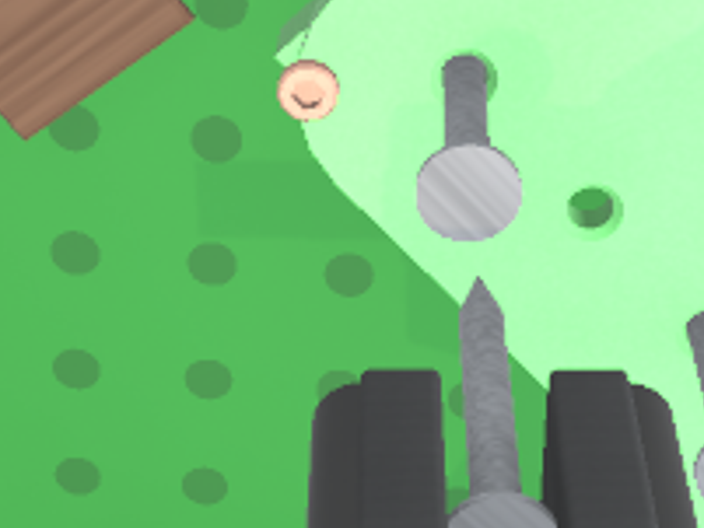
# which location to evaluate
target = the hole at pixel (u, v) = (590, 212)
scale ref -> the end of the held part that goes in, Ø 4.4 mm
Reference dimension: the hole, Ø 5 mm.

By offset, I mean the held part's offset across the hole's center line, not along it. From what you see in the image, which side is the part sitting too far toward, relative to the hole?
The left
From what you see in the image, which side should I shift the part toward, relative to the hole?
The right
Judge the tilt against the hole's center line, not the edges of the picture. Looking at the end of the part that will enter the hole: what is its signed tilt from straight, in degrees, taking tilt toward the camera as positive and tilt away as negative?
4°
